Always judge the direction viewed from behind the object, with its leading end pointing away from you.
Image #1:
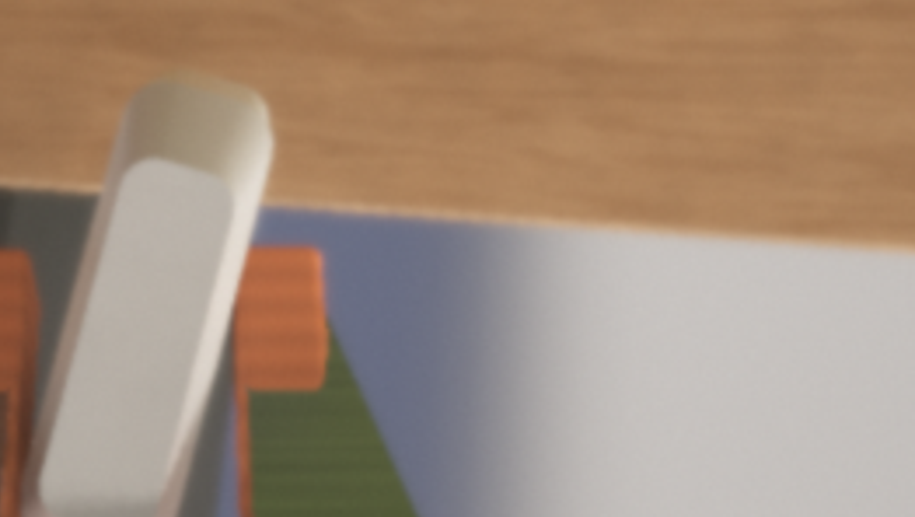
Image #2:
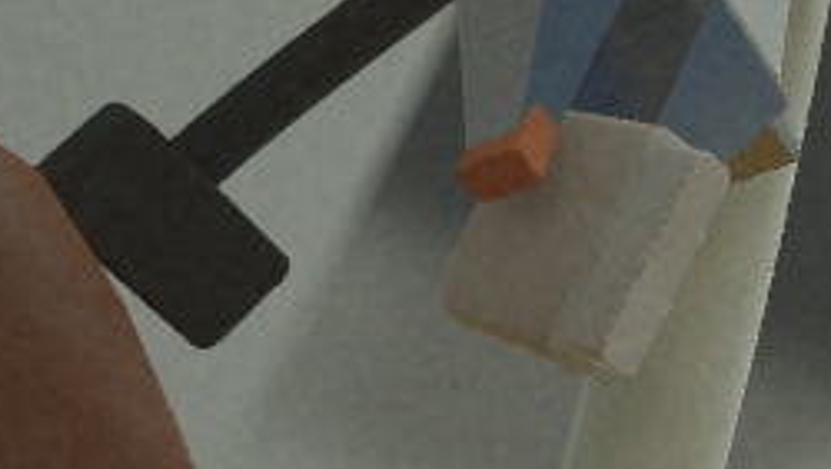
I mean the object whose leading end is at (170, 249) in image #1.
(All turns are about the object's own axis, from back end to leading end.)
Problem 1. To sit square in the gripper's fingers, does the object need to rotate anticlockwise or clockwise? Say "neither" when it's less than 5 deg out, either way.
Anticlockwise

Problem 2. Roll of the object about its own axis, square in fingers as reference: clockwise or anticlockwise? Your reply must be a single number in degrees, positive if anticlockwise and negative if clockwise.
-16
